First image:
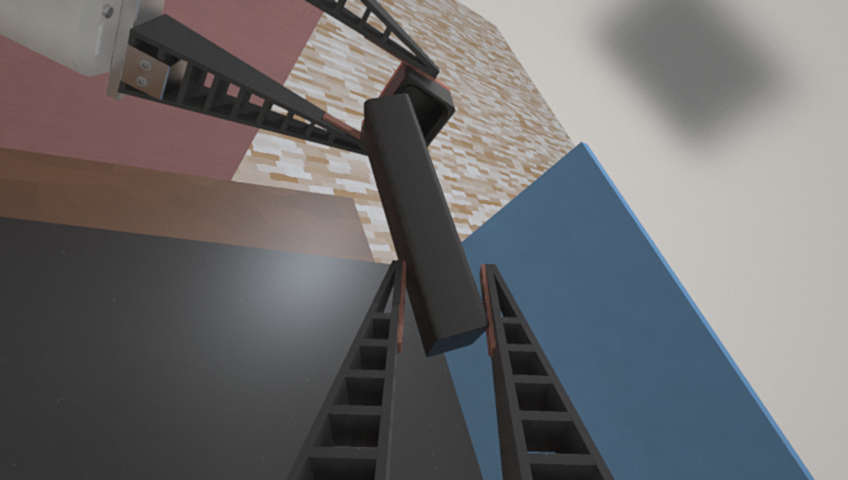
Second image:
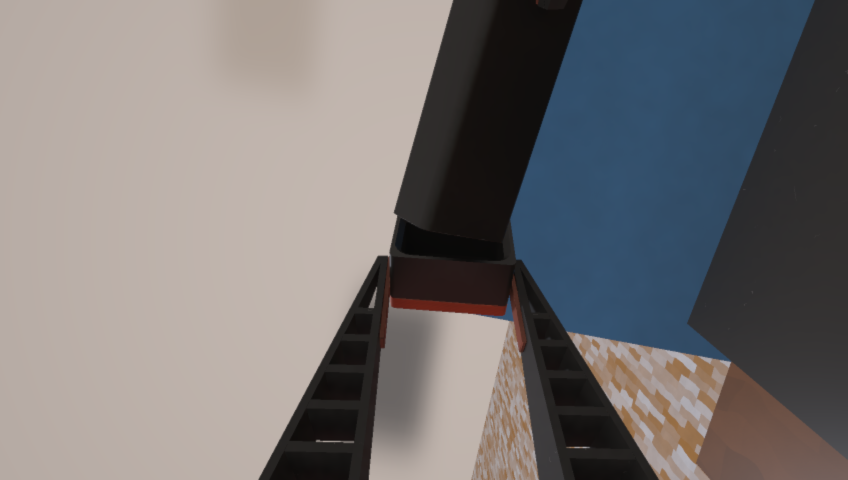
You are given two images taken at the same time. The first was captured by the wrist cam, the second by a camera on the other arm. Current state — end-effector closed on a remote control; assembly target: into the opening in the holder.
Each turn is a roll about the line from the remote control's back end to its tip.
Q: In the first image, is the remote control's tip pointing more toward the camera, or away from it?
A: away
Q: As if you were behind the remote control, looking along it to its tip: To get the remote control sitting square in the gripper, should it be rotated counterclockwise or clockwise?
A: counterclockwise
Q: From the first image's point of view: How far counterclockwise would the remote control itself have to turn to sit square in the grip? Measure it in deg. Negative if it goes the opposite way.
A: +4
